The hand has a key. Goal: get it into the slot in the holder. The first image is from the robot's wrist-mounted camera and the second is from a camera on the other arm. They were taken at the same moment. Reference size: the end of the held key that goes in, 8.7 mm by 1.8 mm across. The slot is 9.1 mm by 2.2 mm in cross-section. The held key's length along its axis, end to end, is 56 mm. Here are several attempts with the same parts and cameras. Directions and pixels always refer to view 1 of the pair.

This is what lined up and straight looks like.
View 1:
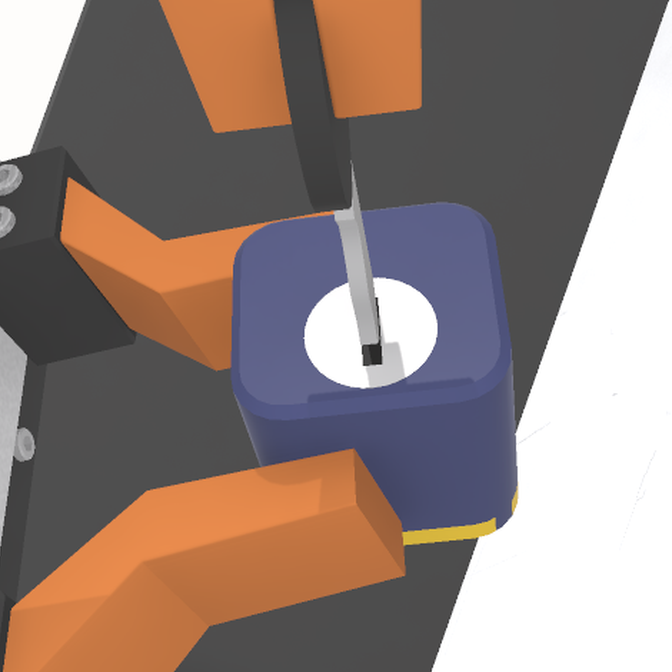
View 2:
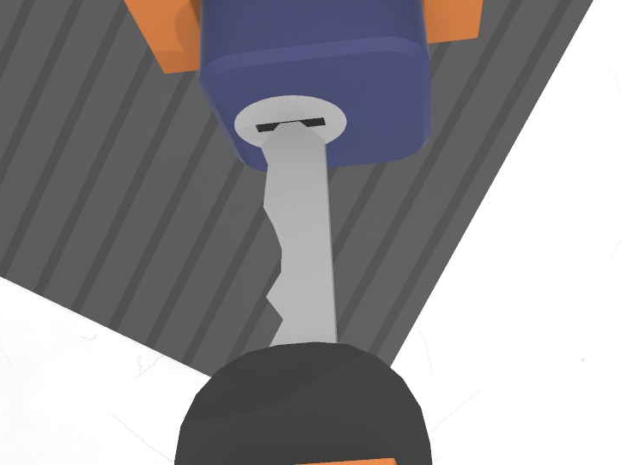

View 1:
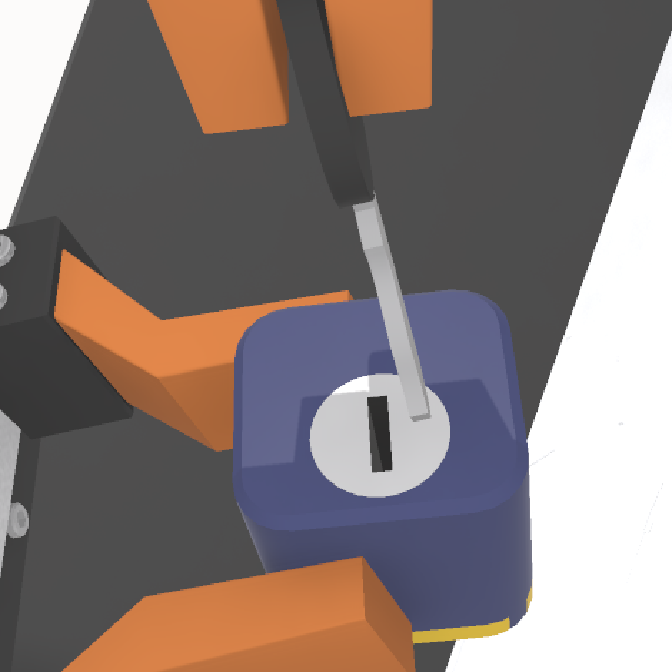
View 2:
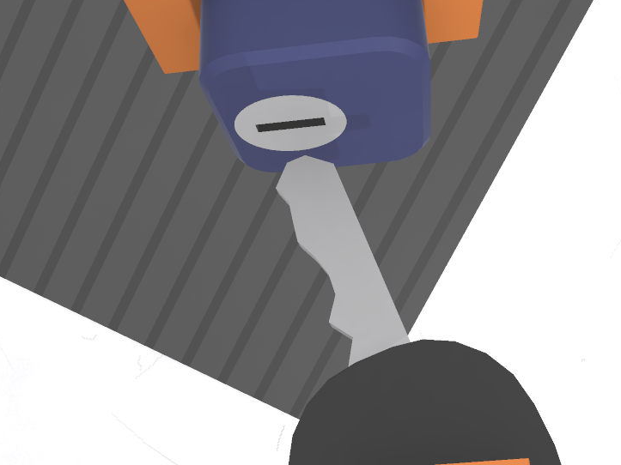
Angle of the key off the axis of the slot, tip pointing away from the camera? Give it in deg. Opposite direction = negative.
-17.6
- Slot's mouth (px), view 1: (379, 433)
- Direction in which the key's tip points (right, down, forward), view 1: [0.23, 0.81, 0.54]

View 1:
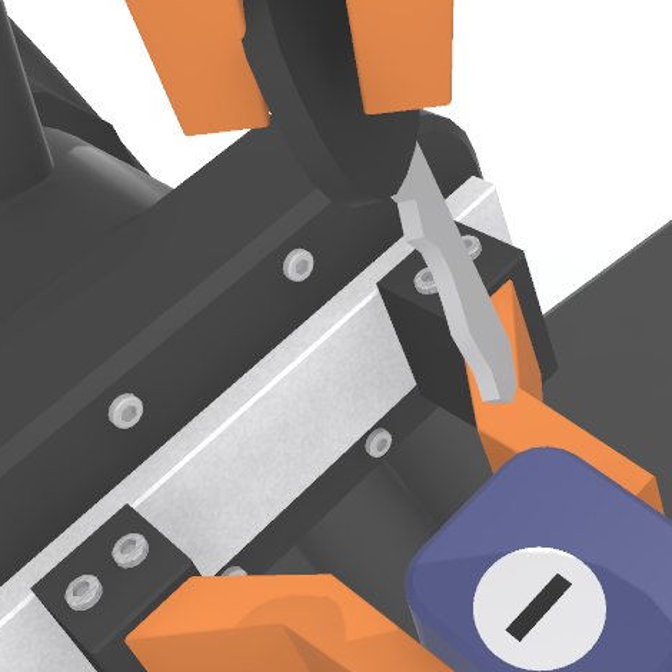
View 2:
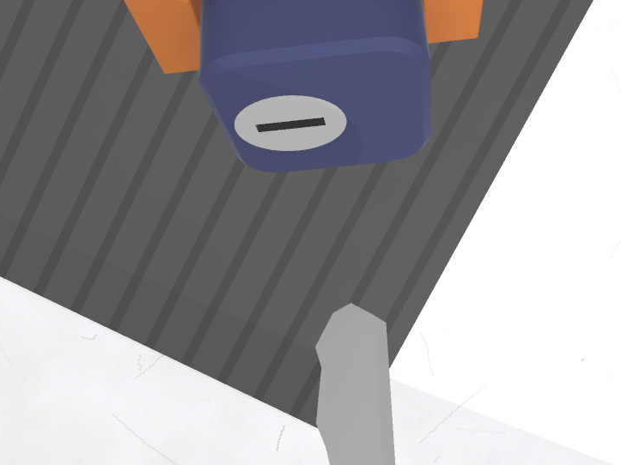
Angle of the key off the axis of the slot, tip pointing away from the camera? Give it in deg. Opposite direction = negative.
-14.4
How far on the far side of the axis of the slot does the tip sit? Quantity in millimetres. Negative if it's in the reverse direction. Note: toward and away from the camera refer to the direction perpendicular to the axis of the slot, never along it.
9.8
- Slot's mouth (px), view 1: (539, 607)
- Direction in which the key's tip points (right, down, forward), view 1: [0.40, 0.76, 0.51]

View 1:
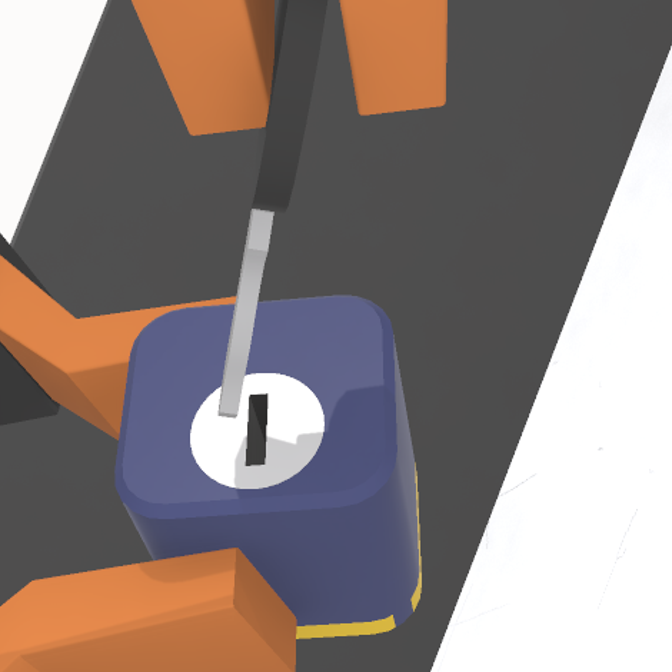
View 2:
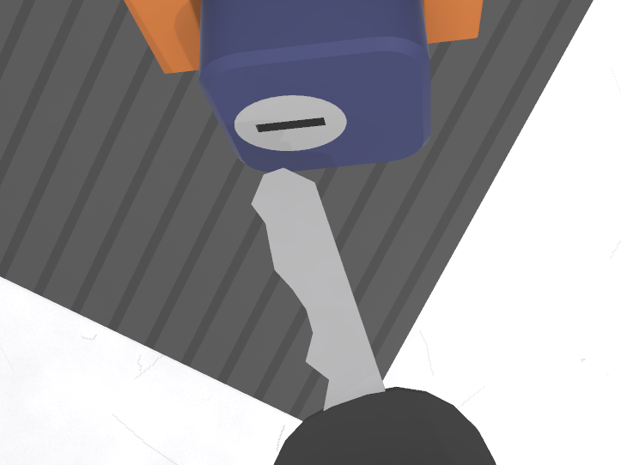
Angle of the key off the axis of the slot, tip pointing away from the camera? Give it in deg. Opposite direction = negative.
-7.7
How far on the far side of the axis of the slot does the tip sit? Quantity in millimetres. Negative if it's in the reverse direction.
-1.4
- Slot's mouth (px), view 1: (257, 429)
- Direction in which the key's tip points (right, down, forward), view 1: [-0.19, 0.80, 0.57]

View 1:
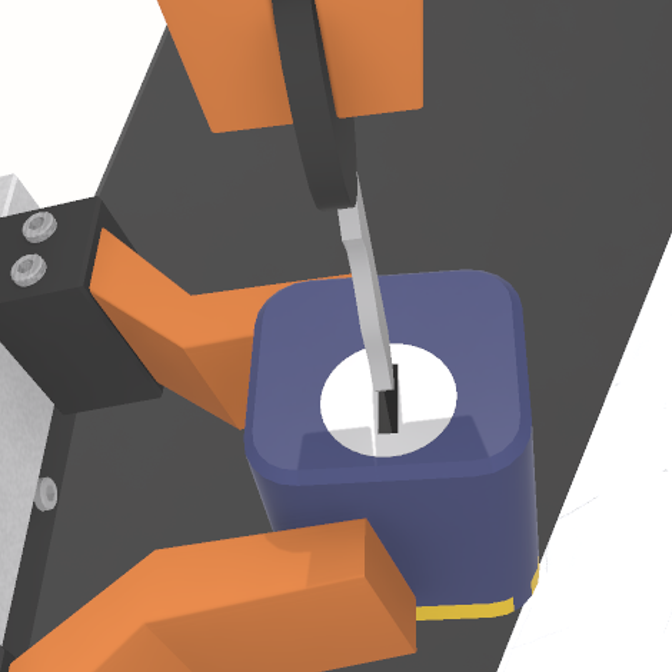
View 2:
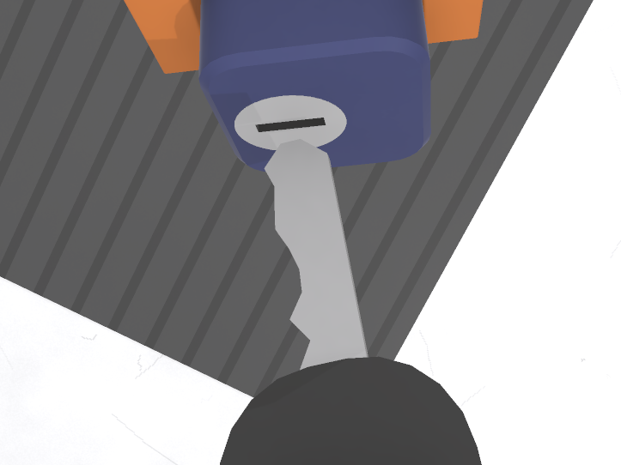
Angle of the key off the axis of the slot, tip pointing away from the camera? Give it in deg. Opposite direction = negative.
-6.9
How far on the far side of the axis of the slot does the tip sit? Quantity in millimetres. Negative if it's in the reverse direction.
0.1
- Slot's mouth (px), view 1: (388, 398)
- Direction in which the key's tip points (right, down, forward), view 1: [0.15, 0.75, 0.65]
